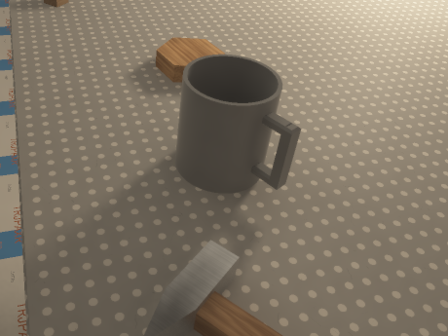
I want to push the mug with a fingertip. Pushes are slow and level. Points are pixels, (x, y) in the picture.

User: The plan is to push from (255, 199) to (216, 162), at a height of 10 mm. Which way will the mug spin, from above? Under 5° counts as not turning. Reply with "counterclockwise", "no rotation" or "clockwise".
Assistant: clockwise
